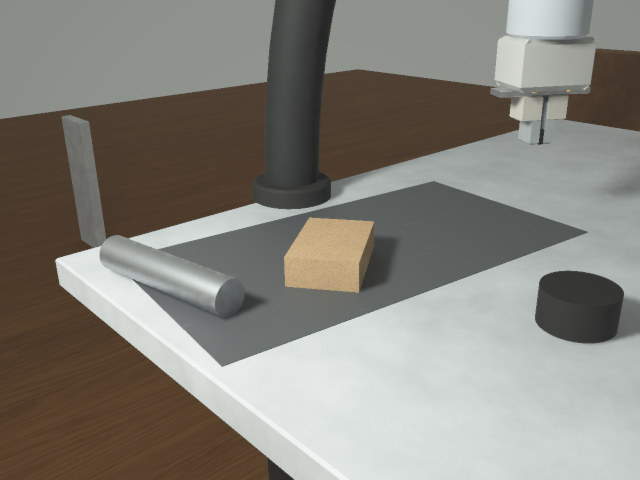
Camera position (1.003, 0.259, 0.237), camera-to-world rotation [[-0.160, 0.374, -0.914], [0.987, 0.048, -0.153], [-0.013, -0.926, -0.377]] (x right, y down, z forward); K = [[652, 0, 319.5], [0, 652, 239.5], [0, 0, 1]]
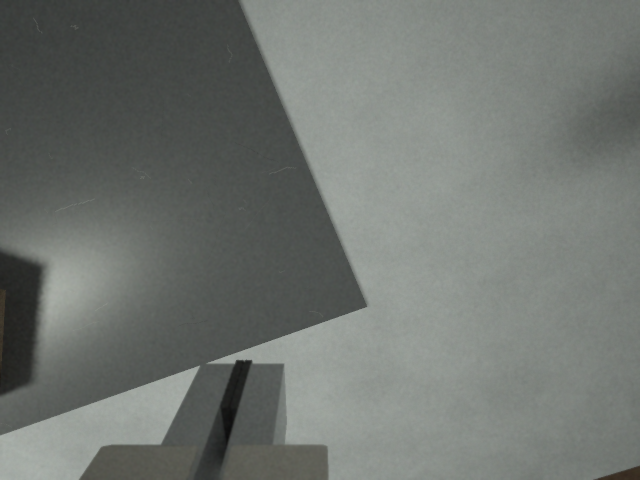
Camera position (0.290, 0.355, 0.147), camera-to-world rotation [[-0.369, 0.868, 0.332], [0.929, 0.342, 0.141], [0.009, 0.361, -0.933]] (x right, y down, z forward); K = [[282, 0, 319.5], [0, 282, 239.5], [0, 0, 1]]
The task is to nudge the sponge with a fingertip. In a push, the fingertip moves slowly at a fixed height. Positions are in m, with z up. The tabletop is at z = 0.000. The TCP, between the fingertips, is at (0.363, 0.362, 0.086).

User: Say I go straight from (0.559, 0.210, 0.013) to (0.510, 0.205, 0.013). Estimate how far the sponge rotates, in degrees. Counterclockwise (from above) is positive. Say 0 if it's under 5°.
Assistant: 18
